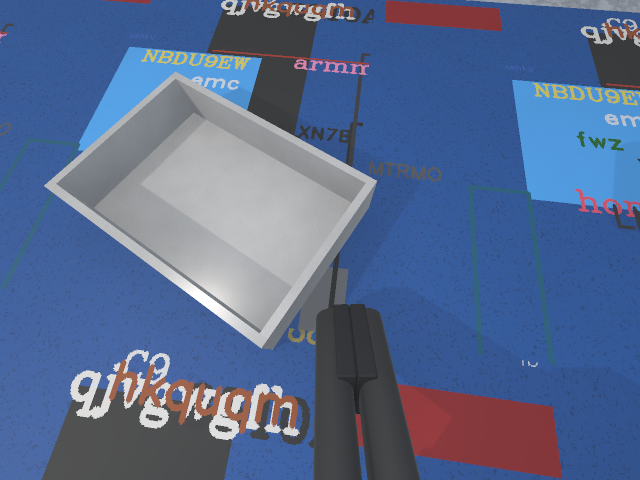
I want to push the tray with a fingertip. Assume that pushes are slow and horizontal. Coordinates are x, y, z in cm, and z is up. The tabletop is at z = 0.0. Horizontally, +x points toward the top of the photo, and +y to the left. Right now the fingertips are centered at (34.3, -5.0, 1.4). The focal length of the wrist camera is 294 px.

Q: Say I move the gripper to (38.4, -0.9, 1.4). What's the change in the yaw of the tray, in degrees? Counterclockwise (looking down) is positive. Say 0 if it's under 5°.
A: 0

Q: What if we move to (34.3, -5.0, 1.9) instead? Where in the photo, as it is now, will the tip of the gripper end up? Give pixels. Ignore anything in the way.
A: (349, 321)

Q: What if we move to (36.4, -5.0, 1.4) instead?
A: (346, 277)

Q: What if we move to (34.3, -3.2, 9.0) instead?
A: (290, 286)

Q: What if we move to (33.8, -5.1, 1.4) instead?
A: (351, 335)
